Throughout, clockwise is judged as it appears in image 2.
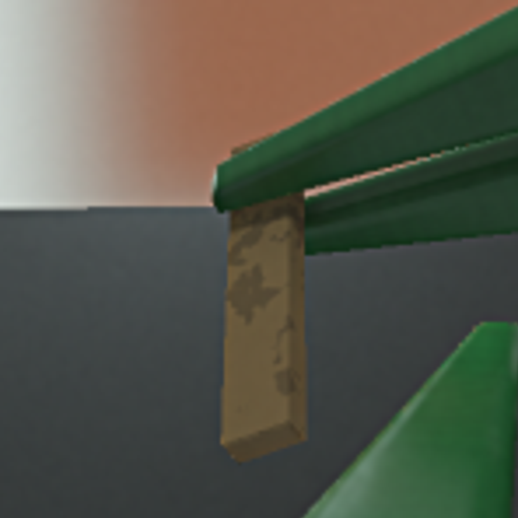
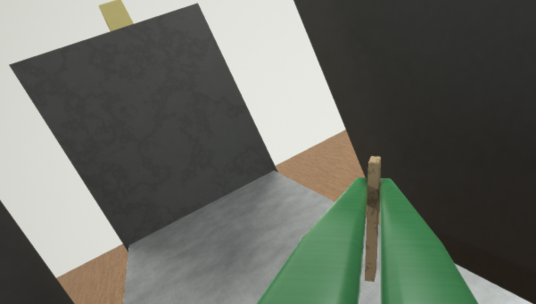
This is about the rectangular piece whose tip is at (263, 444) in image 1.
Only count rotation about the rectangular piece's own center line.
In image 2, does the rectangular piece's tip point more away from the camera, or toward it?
Away
